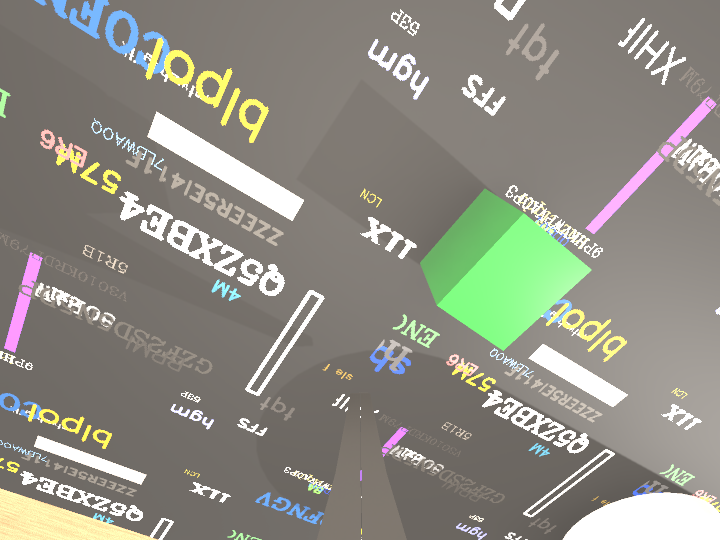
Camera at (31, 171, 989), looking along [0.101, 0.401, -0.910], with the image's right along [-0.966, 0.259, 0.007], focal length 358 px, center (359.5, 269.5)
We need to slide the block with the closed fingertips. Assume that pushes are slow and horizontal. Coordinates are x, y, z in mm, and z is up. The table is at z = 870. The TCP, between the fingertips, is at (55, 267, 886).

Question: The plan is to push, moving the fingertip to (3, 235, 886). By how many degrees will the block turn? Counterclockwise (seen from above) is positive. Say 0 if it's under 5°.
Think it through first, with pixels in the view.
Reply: The push goes from (360, 396) to (491, 292).
In the view, it goes mostly right.
The center of mass is at (493, 265).
The push's line passes below the center of mass.
Pushing right, below the center of mass, turns it counterclockwise.
Answer: 23

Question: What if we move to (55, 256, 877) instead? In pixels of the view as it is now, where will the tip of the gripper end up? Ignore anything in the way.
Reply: (352, 358)
